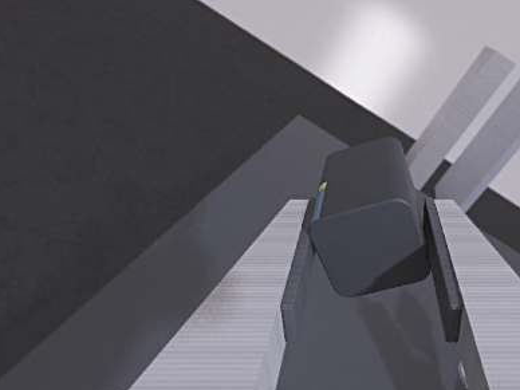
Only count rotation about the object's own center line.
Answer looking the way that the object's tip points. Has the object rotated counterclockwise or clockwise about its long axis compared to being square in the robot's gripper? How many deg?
Counterclockwise, 17°
